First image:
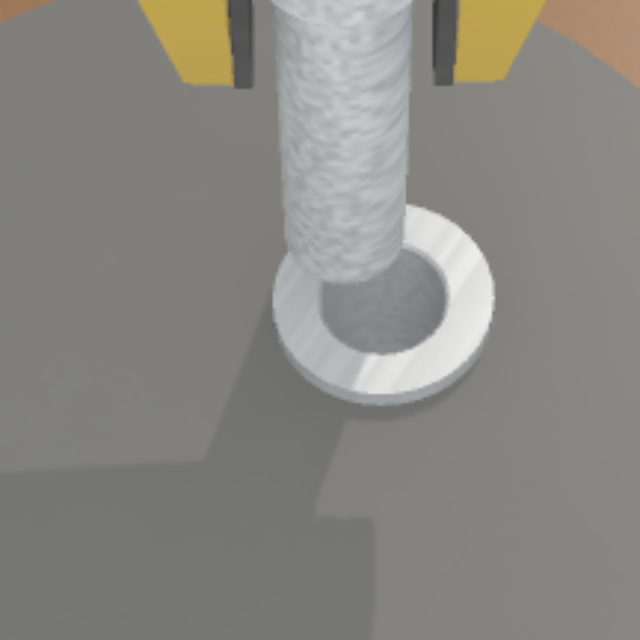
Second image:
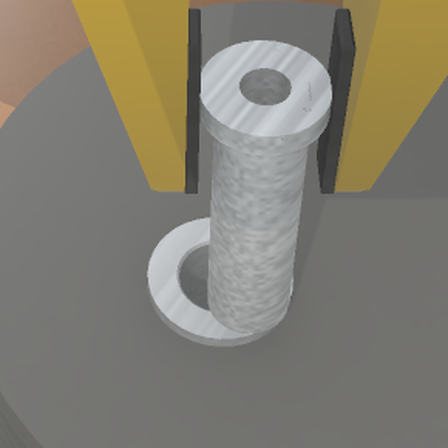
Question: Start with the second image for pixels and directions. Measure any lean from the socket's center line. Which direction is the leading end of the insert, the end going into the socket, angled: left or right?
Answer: right

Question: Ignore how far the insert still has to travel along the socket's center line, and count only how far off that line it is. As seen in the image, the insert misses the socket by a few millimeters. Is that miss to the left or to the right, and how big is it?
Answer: To the right, 2.7 mm

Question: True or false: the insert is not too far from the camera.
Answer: True
